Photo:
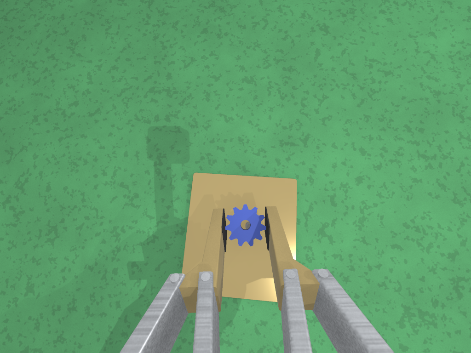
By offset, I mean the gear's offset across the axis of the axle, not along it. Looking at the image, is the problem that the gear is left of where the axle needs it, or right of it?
It's left of it.
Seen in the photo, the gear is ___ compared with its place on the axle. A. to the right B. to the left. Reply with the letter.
B
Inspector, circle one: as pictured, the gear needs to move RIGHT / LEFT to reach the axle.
Right
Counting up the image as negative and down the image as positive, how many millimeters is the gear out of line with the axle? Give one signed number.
-1.6 mm
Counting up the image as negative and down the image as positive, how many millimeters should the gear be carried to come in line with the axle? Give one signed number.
+1.6 mm
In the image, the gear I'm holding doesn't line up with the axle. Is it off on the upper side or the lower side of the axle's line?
upper
